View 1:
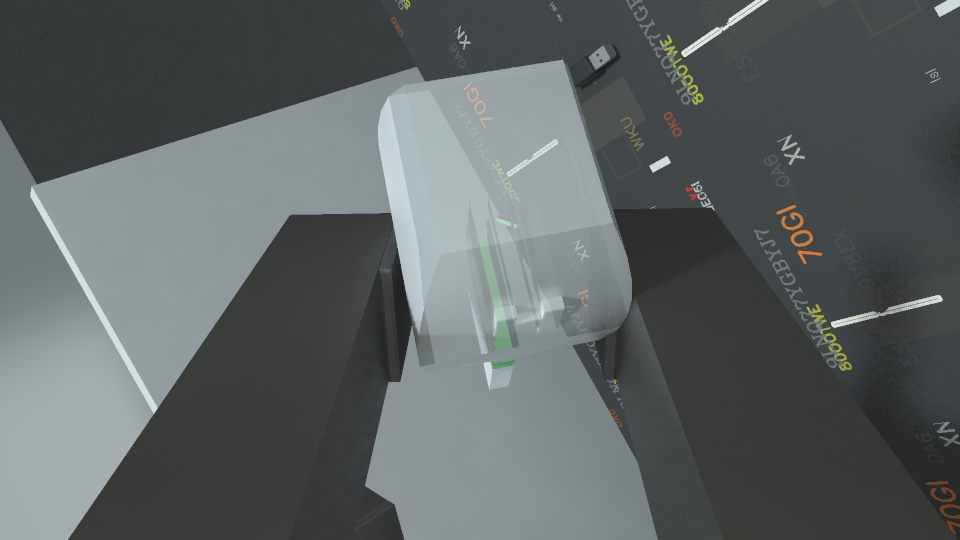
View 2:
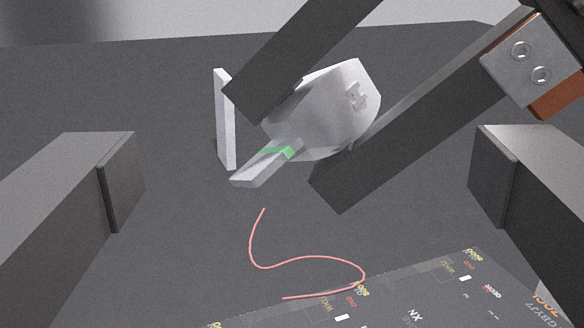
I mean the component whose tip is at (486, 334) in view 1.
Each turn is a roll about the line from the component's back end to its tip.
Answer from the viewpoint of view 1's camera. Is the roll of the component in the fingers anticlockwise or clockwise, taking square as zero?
anticlockwise
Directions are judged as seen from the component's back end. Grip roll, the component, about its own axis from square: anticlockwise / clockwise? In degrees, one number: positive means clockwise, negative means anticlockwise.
-11.7
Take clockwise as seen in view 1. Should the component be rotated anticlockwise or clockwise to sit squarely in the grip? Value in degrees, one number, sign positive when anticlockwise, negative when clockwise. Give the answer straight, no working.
-11.7
